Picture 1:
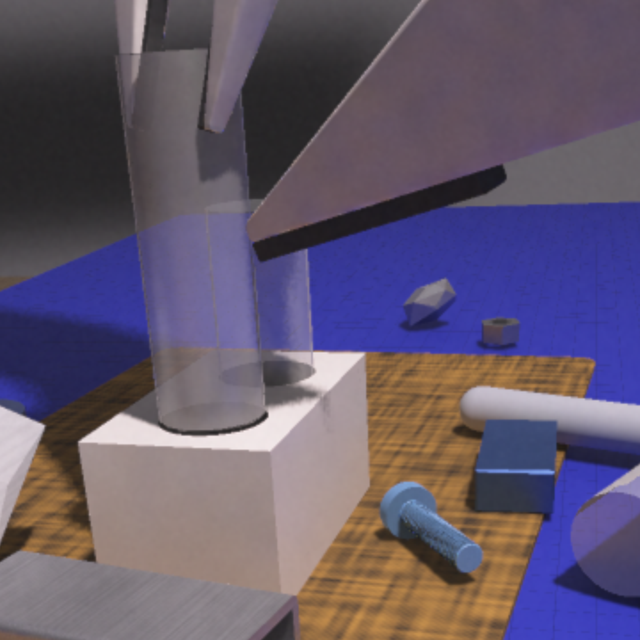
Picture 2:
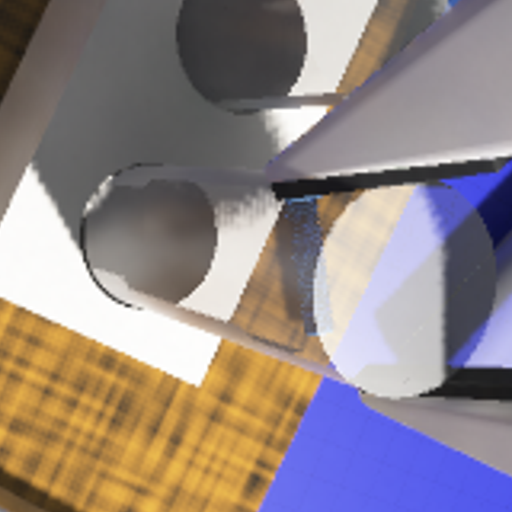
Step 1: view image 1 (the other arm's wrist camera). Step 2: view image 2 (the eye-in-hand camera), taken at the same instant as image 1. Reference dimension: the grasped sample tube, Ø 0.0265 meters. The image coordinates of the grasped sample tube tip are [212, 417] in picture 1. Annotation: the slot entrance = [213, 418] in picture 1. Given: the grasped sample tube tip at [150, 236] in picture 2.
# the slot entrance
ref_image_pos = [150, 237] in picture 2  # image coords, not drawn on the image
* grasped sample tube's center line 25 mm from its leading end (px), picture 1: [202, 316]
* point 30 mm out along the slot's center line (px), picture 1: [201, 296]
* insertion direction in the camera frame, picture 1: [0.06, 0.90, 0.43]
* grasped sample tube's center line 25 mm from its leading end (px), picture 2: [207, 247]
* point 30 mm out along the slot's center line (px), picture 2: [220, 252]
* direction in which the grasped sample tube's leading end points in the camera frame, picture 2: [-0.46, -0.17, 0.87]
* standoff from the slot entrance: 0.2 mm
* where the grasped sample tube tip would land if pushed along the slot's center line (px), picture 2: [150, 236]
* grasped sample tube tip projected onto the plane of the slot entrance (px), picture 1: [212, 418]

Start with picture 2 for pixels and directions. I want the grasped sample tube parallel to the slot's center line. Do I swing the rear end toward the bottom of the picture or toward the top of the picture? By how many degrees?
0°

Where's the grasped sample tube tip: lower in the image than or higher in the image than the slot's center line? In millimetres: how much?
0.2 mm higher
